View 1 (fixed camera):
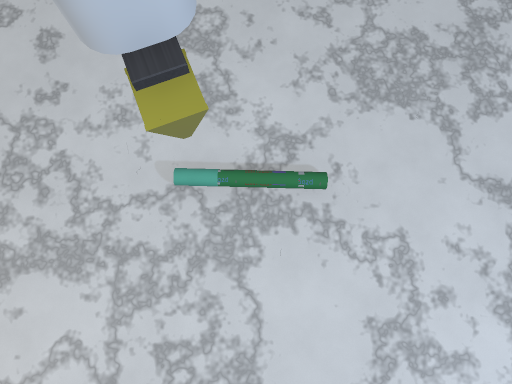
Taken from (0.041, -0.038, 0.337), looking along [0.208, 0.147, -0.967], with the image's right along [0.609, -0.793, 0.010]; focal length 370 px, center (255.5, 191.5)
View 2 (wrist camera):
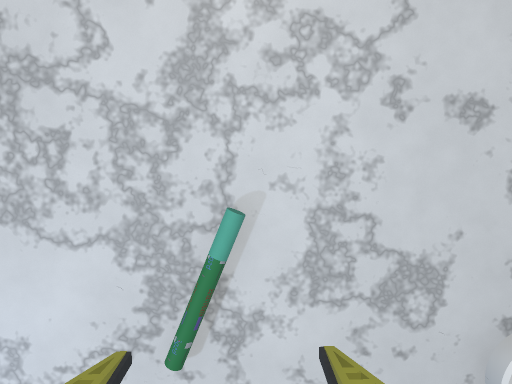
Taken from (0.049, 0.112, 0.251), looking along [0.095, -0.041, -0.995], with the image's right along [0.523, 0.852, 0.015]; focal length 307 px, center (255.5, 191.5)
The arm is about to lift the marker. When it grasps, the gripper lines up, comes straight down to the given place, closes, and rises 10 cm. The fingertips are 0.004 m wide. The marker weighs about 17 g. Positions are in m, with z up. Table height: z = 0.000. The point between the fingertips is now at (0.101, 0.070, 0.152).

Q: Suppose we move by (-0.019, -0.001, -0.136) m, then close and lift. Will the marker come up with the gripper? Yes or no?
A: No

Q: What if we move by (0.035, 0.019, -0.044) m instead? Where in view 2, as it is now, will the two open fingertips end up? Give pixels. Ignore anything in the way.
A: (239, 337) and (368, 334)

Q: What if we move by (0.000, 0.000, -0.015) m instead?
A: (147, 331) and (310, 327)
